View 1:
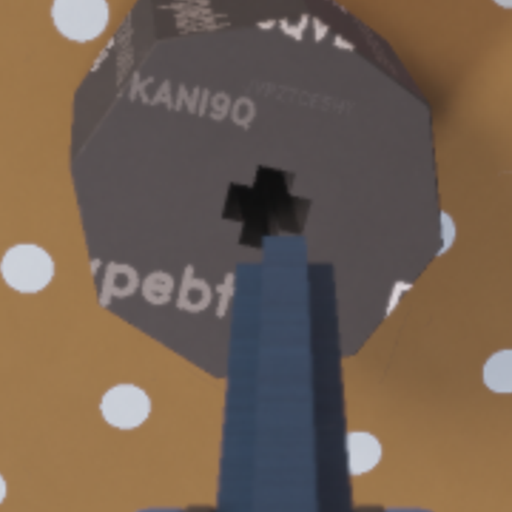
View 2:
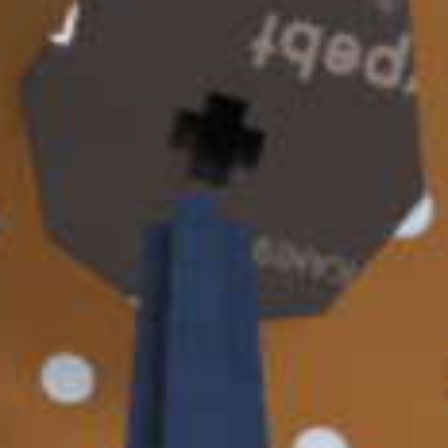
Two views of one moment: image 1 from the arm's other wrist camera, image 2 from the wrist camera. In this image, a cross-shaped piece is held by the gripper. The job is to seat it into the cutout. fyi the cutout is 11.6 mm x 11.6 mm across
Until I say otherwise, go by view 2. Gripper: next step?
Tilt the cross-shaped piece's tail end 6 deg left, pivoting on its tip. Roll it 14 deg clockwise, as seen from its tail end. Shift the cross-shaped piece 1.0 mm left and 3.1 mm toward the top of the picture. Then guide it straight in.
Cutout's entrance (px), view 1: [266, 209]
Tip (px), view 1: [284, 282]
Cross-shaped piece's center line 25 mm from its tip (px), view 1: [284, 365]
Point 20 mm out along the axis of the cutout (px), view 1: [280, 261]
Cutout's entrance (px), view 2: [216, 139]
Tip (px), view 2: [196, 245]
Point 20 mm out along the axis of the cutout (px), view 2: [201, 180]
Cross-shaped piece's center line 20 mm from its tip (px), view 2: [196, 313]
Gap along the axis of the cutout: 35.2 mm
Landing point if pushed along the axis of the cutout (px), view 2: [224, 164]
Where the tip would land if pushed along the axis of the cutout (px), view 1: [258, 187]

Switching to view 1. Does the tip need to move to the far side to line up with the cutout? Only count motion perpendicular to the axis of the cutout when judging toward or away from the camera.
Yes

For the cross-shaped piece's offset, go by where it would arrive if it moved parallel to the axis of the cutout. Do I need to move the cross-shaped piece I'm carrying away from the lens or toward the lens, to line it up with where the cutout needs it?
I need to move it away from the lens.
